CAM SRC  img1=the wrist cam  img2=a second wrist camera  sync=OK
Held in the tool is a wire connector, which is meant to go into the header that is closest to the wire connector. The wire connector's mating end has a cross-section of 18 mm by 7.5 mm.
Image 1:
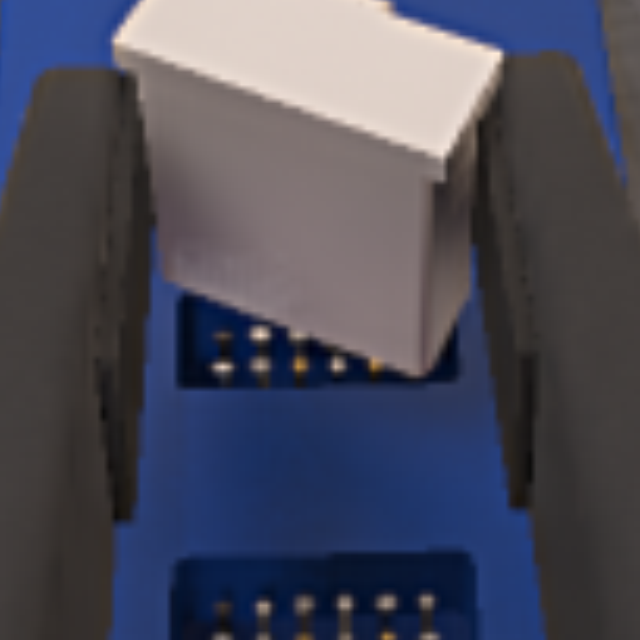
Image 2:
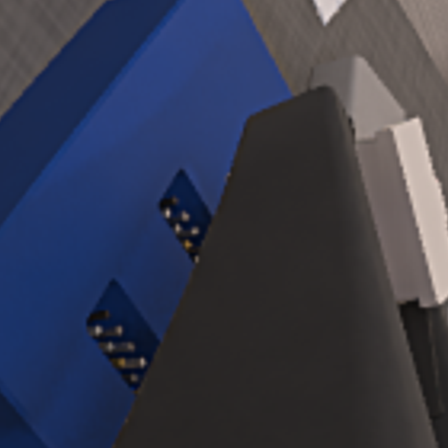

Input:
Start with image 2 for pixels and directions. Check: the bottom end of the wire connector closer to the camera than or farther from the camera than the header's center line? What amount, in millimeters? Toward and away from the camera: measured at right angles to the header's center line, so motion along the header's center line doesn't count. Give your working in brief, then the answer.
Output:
Image 2: leading end at [259, 242], header at [206, 243]
Image 1: leading end at [314, 284], header at [316, 336]
Let g be the gap along the axis, d the offset away from image 2's camera, and s the offset downward in image 2
s ≈ 1.1 mm
In image 2 it looks 6.1 mm out along the axis: 0.82 g + 0.57 d = 6.1
In image 1 it looks 0.0 mm across the axis (right is positive): 0.57 d + 0.82 s = 0.0
Solving: g = 8.5 mm, d = -1.6 mm
So: 1.6 mm closer
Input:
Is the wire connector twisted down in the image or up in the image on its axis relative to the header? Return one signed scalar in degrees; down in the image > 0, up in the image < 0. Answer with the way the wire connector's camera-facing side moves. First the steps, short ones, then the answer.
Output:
Across its leading end, its midline runs from [238, 168] to [279, 314]
Matched to the header, that would run from [223, 183] to [292, 297]
So it's rolled about 26° up in the image
So: -26
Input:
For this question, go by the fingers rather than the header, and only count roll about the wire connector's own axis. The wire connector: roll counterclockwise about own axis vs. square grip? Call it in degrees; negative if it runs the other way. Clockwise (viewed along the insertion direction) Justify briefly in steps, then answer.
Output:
Across its leading end, its midline runs from [238, 168] to [279, 314]
Square in the fingers, that would run from [223, 183] to [293, 297]
So it's rolled about 27° clockwise
So: -27
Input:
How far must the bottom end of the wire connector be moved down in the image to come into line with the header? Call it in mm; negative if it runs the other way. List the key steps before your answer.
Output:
Leading end at [259, 242], header at [206, 243]
Gap along the axis ≈ 8.6 mm
Pushed straight in, it lands at [200, 253]
Its miss has a component of 9.1 px down in the image
Scale that way ≈ 8.18 px/mm
Offset = 9.1 / 8.18 = 1.1 mm
So: -1.1
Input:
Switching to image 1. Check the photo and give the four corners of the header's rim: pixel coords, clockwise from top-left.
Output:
[177, 290], [454, 282], [461, 383], [174, 390]
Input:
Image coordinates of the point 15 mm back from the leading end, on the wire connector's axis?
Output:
[309, 130]
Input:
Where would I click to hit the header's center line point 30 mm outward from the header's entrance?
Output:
[306, 26]
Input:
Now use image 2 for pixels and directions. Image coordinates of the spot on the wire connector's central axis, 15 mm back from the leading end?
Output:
[371, 220]
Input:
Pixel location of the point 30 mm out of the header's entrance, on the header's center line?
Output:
[427, 198]
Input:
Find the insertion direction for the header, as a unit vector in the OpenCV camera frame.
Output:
[-0.89, 0.21, 0.41]
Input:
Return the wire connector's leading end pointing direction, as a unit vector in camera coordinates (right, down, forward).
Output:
[-0.89, 0.21, 0.41]
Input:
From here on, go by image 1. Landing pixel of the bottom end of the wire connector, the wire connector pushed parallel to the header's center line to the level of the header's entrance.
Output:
[317, 361]
